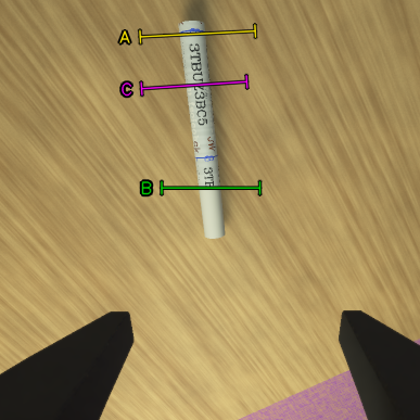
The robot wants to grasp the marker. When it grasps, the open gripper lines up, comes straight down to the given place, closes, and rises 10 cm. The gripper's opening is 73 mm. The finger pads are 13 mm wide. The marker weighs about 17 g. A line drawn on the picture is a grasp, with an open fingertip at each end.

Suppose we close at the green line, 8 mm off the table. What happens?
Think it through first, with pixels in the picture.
Open fingertips: (161, 187) and (259, 187)
Way in: clear.
The fingers overlap it by 9 mm from their tips.
Width at the pads: 16 mm
Once gripped, the pads press on it head-on.
Weight: about 17 g
Center of mass: (204, 142), 31 mm horizontally from the middle of where it's gripped
The pads can hold that.
Answer: It's held firmly, and lifts cleanly.
